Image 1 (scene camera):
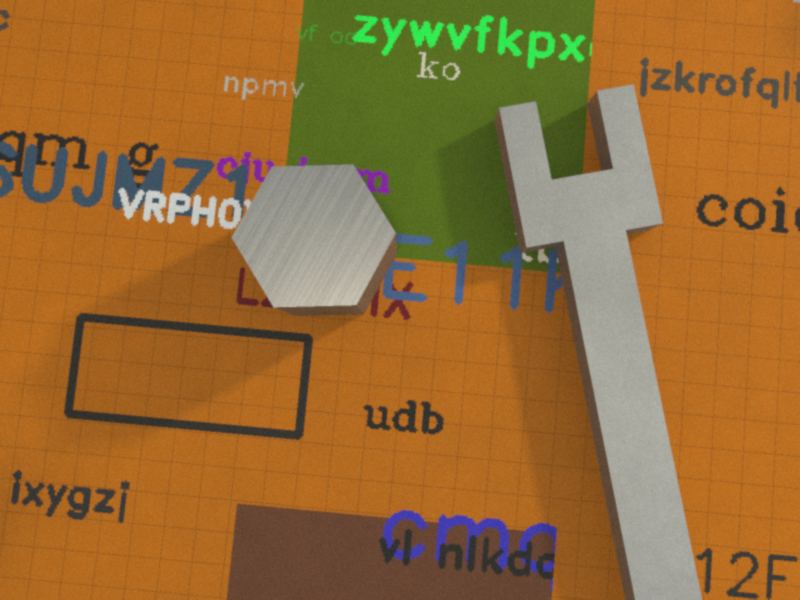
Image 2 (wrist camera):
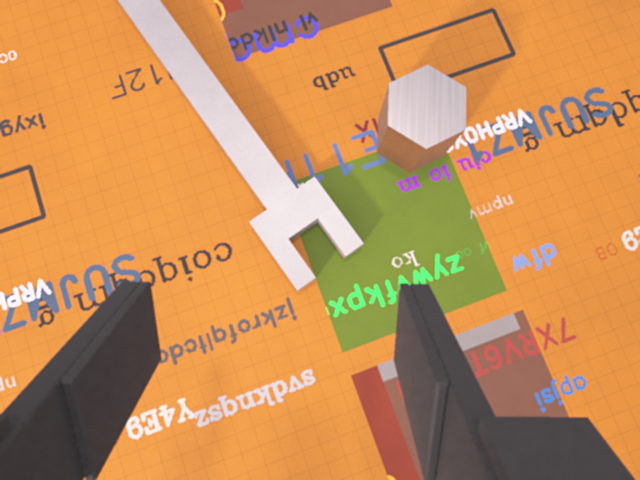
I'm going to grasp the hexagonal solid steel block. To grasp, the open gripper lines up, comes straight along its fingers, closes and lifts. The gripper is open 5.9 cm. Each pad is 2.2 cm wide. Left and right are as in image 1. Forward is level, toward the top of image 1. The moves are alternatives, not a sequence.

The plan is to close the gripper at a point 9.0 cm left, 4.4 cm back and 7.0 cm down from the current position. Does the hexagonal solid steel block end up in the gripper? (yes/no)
no

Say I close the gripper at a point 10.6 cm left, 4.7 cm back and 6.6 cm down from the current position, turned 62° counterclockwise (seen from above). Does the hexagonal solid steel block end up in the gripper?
No.

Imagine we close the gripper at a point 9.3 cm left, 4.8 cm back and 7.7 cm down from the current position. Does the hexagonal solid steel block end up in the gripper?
No.

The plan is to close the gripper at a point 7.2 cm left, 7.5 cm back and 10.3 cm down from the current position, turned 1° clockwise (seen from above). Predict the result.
A finger hits the hexagonal solid steel block on the way in.

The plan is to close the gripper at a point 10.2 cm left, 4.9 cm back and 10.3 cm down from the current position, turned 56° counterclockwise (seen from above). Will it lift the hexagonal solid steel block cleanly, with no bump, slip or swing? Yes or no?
Yes

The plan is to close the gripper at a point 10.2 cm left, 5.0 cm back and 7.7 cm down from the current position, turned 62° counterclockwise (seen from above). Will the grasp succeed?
No.

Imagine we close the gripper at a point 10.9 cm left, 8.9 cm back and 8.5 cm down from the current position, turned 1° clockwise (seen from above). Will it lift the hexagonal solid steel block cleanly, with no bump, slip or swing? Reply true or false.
false

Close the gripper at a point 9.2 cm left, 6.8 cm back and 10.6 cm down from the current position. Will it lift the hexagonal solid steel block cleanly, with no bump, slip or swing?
Yes

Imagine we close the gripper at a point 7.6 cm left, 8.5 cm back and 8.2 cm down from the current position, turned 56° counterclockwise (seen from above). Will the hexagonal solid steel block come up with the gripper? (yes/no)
no
